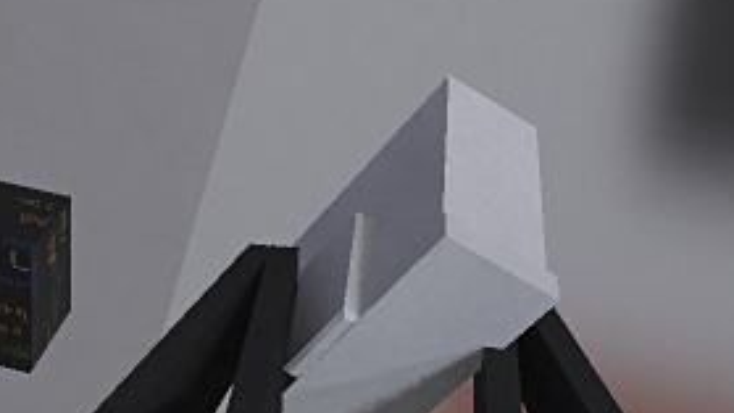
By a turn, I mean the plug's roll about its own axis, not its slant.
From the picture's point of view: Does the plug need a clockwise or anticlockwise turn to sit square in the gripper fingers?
anticlockwise
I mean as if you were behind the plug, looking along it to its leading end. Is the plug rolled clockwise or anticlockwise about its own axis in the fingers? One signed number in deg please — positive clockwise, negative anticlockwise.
32
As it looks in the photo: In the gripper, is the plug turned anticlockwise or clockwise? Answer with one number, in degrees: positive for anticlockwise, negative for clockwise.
-32
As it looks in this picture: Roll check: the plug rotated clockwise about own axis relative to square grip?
yes
